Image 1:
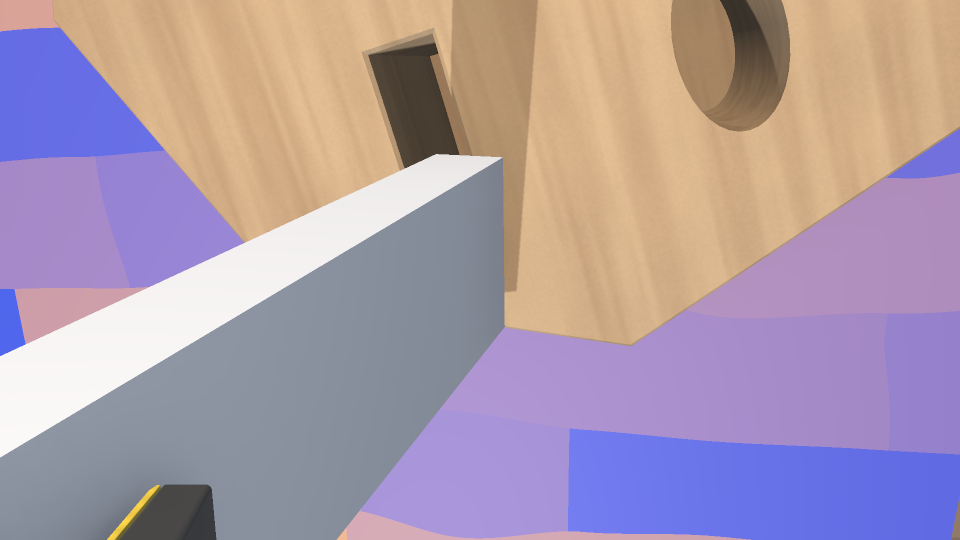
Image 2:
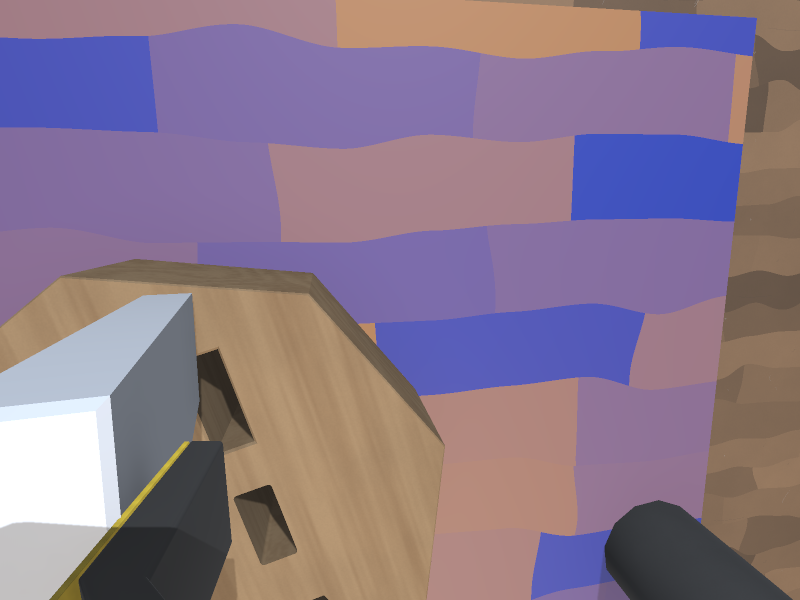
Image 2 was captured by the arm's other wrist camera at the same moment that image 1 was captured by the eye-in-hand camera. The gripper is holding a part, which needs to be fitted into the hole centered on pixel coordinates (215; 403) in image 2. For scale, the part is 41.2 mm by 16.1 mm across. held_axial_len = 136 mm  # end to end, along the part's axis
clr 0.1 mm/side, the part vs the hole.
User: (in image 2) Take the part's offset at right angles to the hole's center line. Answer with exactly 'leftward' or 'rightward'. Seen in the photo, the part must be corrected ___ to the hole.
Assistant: rightward
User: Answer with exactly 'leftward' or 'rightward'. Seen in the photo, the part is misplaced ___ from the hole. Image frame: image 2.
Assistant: leftward
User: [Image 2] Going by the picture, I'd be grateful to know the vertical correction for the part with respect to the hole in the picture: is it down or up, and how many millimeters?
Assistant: Down, 25.0 mm
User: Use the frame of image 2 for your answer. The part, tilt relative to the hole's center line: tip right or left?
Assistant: Left
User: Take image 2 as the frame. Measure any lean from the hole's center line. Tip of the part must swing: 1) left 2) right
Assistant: 2
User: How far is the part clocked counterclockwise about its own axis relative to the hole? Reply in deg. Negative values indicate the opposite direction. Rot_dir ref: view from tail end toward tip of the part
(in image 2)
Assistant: -17
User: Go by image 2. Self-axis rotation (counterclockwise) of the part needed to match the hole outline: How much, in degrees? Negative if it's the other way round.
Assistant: 17
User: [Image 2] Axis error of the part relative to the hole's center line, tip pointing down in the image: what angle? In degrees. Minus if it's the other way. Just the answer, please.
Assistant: 4
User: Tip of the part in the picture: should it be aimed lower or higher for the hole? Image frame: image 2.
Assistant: higher
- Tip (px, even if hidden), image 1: (473, 241)
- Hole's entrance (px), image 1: (425, 131)
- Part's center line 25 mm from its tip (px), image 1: (430, 276)
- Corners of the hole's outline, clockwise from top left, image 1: (366, 54), (431, 33), (482, 204), (420, 221)
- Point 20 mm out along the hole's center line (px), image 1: (404, 139)
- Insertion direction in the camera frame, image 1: [0.15, -0.27, 0.95]
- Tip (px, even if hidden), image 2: (172, 349)
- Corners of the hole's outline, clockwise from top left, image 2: (175, 363), (217, 349), (254, 442), (214, 455)
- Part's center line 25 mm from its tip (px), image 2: (164, 363)
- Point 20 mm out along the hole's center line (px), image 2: (203, 425)
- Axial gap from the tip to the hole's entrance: 6.7 mm
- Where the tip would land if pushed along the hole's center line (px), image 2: (177, 344)
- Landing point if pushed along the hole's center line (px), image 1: (477, 234)
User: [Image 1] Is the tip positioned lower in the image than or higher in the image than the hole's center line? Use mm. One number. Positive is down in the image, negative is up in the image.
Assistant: 25.0
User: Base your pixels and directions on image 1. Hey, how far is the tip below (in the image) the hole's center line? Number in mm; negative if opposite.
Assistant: 25.0
